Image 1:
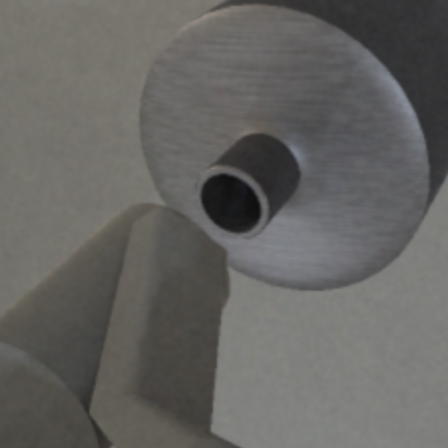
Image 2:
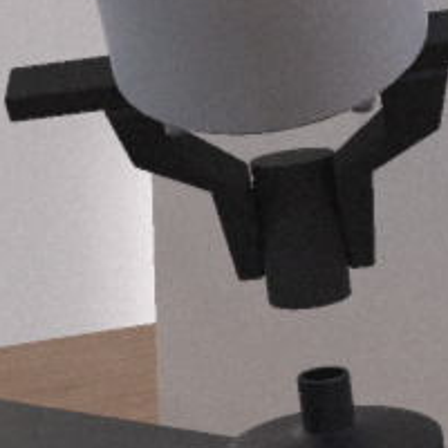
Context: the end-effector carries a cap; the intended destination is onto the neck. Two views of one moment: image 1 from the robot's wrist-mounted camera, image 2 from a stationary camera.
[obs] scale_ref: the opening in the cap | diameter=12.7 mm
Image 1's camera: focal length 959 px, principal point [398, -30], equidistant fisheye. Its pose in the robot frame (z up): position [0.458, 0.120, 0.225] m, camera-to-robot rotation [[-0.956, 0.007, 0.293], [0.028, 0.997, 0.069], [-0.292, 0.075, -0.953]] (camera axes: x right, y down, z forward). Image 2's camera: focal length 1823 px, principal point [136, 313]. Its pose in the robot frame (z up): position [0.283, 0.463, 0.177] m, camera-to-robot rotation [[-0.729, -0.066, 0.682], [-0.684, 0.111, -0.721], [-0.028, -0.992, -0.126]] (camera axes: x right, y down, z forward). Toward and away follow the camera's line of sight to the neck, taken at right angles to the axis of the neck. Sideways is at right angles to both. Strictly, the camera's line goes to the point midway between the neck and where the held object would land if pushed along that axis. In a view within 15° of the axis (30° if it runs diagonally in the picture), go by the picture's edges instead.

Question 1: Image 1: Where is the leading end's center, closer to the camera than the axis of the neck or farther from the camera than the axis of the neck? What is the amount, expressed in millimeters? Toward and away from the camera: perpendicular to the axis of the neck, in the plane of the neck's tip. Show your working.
Image 1: leading end at [166, 265], neck at [230, 203]
Image 2: leading end at [310, 298], neck at [322, 374]
Let g be the gap along the axis, d the offset away from image 1's camera, and s the offset to the right in image 1
s ≈ -0.4 mm
In image 1 it looks 11.0 mm out along the axis: 0.63 g + 0.78 d = 11.0
In image 2 it looks 16.1 mm out along the axis: 0.96 g - 0.03 d - 0.29 s = 16.1
Solving: g = 16.7 mm, d = 0.6 mm
Answer: farther, 0.6 mm
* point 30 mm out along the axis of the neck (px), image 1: [115, 324]
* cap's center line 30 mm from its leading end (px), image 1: [25, 411]
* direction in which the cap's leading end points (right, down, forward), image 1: [0.28, -0.25, 0.93]
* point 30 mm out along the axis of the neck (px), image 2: [305, 236]
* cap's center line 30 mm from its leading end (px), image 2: [291, 158]
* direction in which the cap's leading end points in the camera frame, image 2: [0.15, 0.96, 0.25]
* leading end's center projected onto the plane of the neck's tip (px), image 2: [320, 373]
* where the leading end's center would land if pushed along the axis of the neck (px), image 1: [226, 203]
